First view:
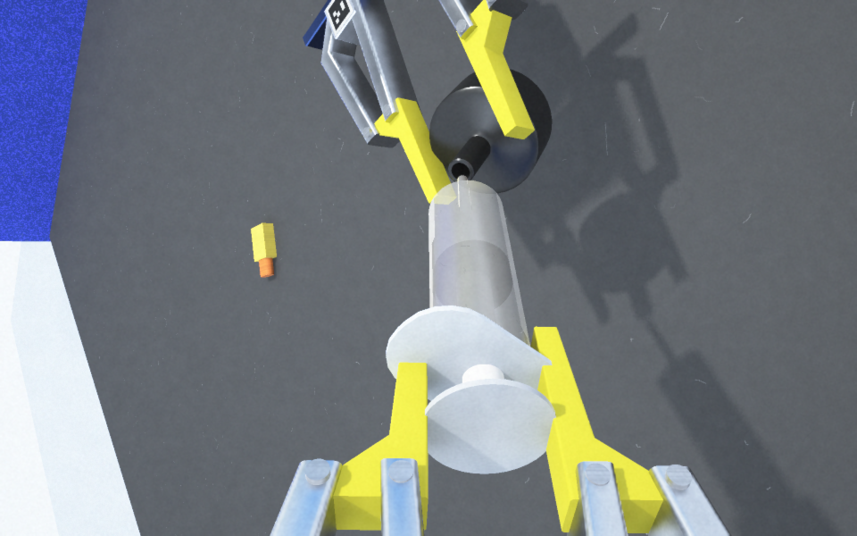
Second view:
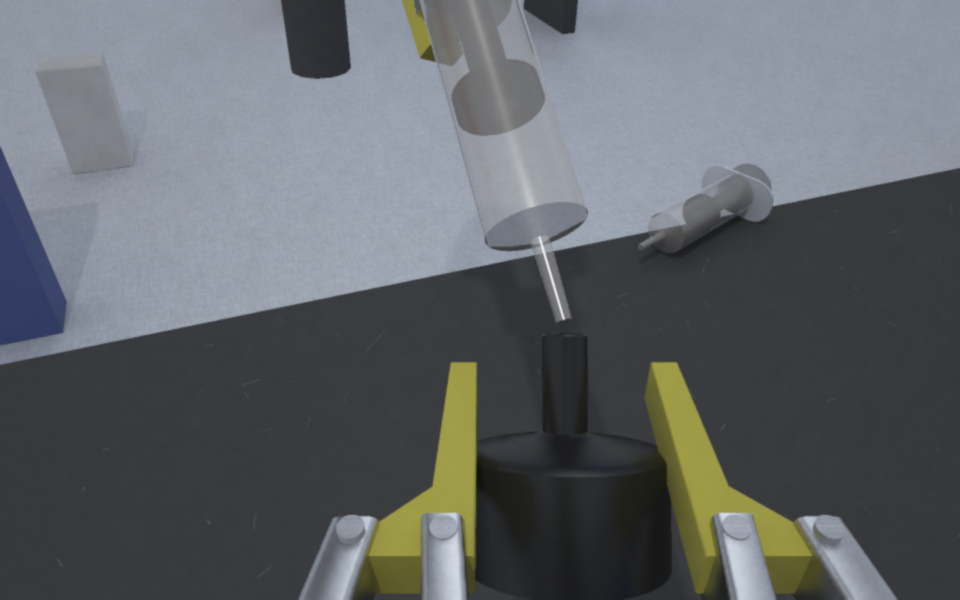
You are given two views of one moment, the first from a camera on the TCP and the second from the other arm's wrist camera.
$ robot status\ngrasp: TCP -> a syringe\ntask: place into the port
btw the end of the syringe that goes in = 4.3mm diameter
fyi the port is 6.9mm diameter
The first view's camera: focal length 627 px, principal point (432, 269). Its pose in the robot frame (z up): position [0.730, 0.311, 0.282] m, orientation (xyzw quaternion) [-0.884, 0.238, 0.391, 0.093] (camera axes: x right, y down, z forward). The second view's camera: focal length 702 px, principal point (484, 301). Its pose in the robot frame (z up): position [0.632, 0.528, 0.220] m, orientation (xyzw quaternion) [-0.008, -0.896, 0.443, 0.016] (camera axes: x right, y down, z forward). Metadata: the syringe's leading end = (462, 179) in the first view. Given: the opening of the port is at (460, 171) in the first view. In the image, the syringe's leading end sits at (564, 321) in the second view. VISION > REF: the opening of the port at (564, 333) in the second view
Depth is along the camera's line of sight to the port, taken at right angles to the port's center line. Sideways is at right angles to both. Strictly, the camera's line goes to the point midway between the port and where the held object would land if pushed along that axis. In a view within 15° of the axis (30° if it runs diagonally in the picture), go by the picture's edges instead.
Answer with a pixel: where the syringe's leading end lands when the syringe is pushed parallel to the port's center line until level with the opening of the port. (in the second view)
(564, 333)

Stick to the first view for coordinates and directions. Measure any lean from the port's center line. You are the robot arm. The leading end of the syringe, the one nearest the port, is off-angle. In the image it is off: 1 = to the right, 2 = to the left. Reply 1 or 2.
2

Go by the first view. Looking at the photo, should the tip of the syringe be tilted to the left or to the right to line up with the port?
To the right.

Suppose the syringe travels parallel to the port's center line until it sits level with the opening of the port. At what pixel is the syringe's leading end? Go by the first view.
(464, 176)

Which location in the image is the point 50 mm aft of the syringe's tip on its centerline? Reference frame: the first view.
(471, 263)

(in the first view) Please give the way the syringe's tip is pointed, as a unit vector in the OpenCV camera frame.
[-0.01, -0.59, 0.80]

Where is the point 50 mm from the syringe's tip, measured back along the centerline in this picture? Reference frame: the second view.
(505, 124)

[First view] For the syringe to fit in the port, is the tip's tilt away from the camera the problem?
Yes

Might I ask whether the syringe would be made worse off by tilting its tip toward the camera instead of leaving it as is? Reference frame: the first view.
No

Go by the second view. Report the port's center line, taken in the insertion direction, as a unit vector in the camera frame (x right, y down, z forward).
[0.00, 1.00, -0.01]

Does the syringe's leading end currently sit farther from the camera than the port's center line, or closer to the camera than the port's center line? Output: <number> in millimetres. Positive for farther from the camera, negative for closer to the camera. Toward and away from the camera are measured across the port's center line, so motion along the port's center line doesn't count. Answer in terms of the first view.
0.5

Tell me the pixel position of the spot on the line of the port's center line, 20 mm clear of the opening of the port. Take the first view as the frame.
(440, 198)

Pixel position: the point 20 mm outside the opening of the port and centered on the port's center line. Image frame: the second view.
(564, 239)

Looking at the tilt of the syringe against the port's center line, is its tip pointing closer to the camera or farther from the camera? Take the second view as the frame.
Closer

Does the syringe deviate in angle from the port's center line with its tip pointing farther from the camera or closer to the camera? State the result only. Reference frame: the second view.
Closer

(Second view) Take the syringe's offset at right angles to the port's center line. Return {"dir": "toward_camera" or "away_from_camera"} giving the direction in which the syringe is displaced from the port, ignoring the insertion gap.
{"dir": "away_from_camera"}

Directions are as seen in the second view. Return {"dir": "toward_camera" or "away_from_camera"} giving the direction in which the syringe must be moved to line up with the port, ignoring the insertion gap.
{"dir": "toward_camera"}
